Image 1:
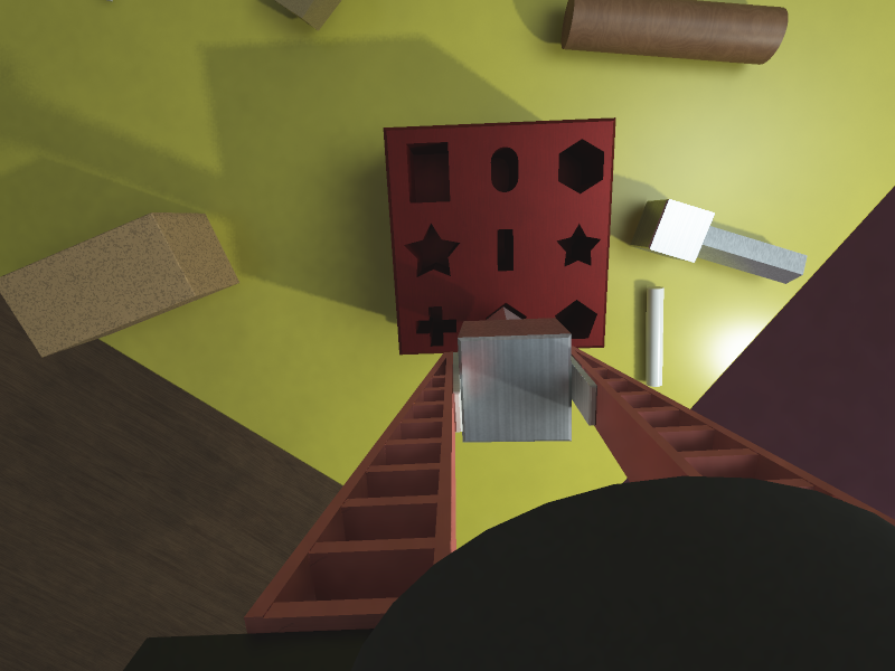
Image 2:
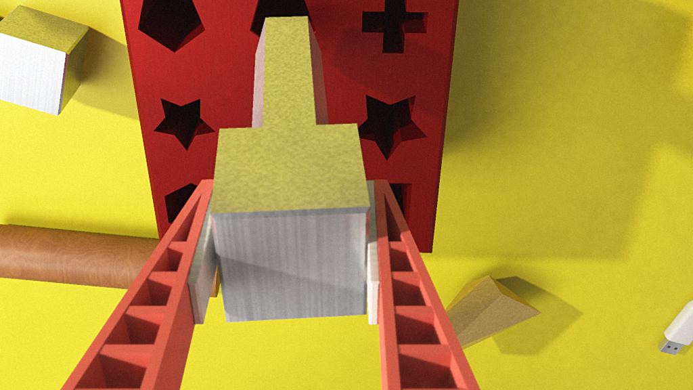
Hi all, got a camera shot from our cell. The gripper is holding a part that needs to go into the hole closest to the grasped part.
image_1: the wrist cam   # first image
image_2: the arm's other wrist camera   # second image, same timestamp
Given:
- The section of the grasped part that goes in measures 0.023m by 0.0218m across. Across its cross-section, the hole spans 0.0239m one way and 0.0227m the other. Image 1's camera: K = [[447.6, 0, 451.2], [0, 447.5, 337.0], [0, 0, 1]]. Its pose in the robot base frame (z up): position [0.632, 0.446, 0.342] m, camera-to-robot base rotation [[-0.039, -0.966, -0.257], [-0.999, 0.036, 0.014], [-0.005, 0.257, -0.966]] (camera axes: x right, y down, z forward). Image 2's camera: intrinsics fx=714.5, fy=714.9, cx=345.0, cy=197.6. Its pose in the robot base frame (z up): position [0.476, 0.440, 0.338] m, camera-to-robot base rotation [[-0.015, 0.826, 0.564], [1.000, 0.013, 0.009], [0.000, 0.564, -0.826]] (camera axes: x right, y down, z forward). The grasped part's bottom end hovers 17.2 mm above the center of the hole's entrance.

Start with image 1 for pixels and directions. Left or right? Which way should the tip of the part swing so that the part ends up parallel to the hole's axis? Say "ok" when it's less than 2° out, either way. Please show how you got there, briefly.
Tip at (503, 328)
50 mm back along its center line: (507, 347)
If it were straight, that would be at (516, 355)
The difference has a component of 8.9 px left
At about 2.27 px/mm, that's 8.9 / 2.27 = 3.9 mm
Its tail end leans asin(3.9 / 50) = 4° that way, so its tip points right
Answer: left

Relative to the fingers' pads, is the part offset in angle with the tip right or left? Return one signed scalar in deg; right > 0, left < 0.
4

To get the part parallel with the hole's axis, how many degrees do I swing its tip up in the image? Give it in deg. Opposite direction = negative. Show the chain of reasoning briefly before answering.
Tip at (503, 328)
50 mm back along its center line: (507, 347)
If it were straight, that would be at (516, 355)
The difference has a component of 7.6 px up in the image
At about 2.17 px/mm, that's 7.6 / 2.17 = 3.5 mm
Its tail end leans asin(3.5 / 50) = 4° that way, so its tip points down in the image
Answer: 4

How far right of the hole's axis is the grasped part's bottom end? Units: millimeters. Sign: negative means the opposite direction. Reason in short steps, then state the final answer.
Tip at (503, 328), hole at (505, 324)
Gap along the axis ≈ 17.2 mm
Pushed straight in, it lands at (500, 321)
Its miss has a component of 5.3 px left
Scale that way ≈ 1.7 px/mm
Offset = 5.3 / 1.7 = 3.1 mm
Answer: -3.1

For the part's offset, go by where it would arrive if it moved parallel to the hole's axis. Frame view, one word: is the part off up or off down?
up

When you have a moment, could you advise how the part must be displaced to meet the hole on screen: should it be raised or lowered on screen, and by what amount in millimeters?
Lowered, 1.5 mm
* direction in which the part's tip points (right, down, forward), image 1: [0.08, -0.19, 0.98]
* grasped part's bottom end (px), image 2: (287, 43)
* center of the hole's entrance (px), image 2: (282, 20)
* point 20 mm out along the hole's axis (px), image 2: (278, 41)
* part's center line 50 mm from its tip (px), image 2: (290, 120)
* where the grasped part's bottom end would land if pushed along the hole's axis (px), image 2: (291, 25)
